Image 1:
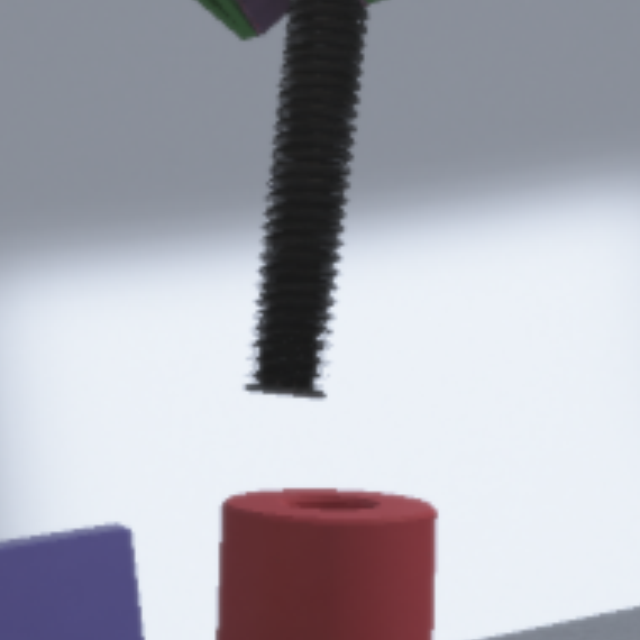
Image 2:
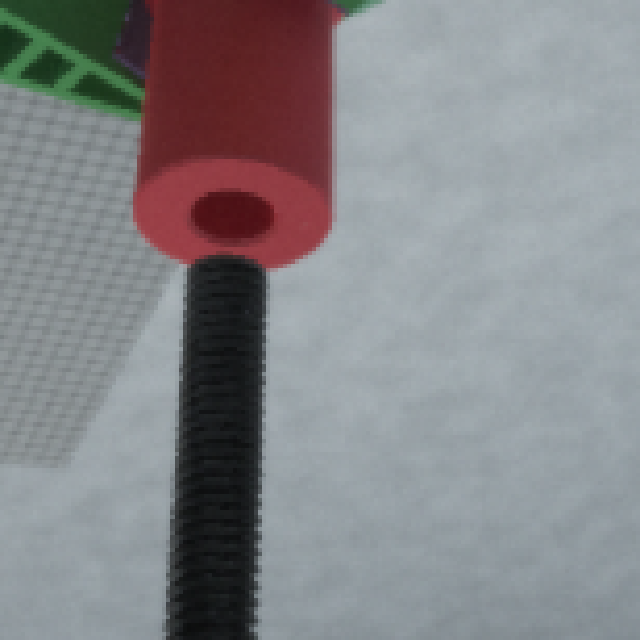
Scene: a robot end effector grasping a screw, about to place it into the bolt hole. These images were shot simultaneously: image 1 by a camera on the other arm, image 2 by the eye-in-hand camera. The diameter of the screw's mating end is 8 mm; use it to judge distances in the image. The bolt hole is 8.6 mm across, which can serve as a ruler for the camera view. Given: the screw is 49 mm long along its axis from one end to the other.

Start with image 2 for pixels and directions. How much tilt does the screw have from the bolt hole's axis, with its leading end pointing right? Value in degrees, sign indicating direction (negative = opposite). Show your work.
Leading end at [227, 272]
30 mm back along its center line: [212, 599]
If it were straight, that would be at [208, 585]
The difference has a component of 4.6 px right
At about 12.29 px/mm, that's 4.6 / 12.29 = 0.4 mm
Its back end leans asin(0.4 / 30) = 1° that way, so its leading end points left
So: -1

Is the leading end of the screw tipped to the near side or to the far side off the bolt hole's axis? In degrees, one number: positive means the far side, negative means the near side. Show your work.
If it were straight, the screw would be seen about 56° from end-on
It's seen about 62° from end-on
Its back end leans 62 - 56 = 6° to the far side, so its leading end points to the near side
So: -6

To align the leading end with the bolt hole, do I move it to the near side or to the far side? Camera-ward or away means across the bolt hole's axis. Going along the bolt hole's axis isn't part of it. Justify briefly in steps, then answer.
Image 2: leading end at [227, 272], bolt hole at [232, 219]
Image 1: leading end at [284, 395], bolt hole at [329, 502]
Let g be the gap along the axis, d the offset away from image 2's camera, and s the offset to the right in image 2
s ≈ -0.3 mm
In image 2 it looks 4.9 mm out along the axis: 0.81 g + 0.58 d = 4.9
In image 1 it looks -4.5 mm across the axis (right is positive): 0.8 d - 0.6 s = -4.5
Solving: g = 10.2 mm, d = -5.8 mm
So: far side
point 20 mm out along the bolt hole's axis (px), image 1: [337, 291]
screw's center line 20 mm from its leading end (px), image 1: [309, 182]
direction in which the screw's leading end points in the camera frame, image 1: [-0.11, 0.99, -0.12]
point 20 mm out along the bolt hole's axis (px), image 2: [222, 397]
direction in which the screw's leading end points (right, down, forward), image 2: [0.02, -0.83, 0.56]
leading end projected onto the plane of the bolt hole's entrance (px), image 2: [232, 184]
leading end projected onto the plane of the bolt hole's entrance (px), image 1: [280, 506]

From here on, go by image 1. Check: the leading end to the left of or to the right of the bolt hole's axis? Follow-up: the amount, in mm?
4.5 mm left

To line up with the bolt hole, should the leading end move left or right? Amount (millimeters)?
4.5 mm right
